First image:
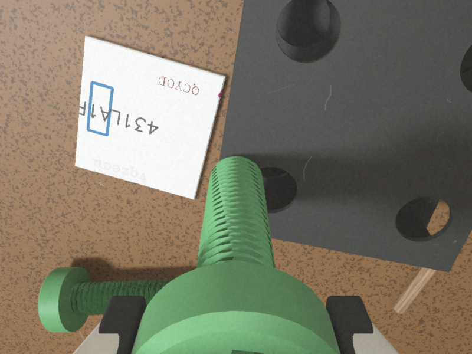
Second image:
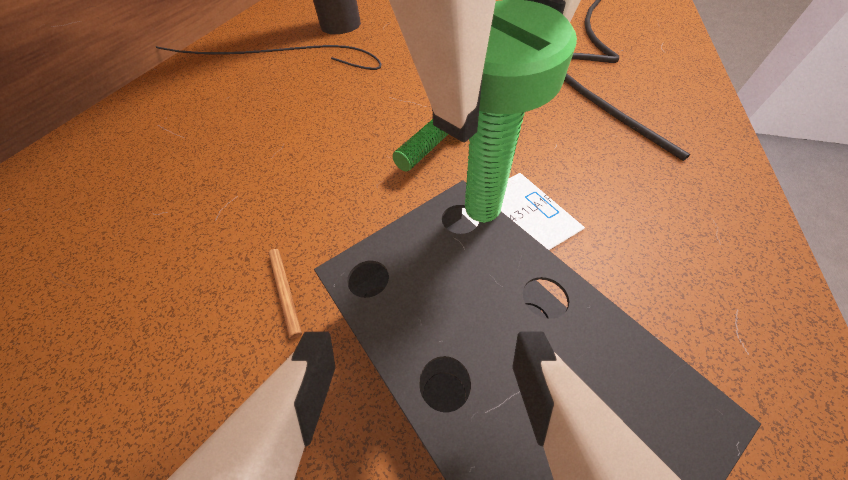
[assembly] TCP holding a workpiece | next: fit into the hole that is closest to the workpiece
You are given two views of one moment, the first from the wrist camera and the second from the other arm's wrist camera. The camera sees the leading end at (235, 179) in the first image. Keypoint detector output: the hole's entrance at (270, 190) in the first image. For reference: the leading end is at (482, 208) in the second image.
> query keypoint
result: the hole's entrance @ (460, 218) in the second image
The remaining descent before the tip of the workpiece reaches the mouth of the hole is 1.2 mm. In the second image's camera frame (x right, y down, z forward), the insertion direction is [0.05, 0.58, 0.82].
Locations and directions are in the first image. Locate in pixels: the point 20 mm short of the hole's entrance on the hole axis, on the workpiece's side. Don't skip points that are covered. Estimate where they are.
(269, 219)

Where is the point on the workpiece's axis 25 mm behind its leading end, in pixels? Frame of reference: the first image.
(235, 212)

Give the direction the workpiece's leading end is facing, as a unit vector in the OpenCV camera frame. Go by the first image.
[0.00, -0.41, 0.91]

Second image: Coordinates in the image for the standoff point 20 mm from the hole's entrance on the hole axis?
(462, 192)

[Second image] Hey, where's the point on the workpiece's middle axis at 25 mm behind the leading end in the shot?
(487, 178)

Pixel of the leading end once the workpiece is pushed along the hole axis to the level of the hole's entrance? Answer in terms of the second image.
(482, 209)

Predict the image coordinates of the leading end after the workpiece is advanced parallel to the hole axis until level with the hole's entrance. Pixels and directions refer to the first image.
(236, 177)

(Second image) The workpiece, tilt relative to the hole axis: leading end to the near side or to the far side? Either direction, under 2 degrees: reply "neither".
Far side

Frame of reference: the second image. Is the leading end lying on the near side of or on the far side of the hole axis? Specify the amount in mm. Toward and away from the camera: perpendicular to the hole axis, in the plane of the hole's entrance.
8.3 mm to the far side
